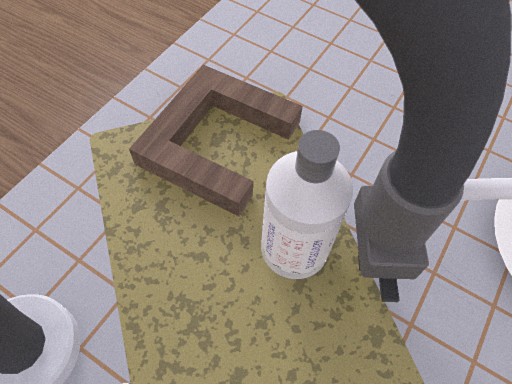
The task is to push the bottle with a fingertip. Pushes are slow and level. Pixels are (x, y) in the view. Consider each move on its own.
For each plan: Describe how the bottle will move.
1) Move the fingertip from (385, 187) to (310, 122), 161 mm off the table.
It starts to tip over.
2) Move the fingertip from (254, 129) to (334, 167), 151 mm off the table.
It starts to tip over.
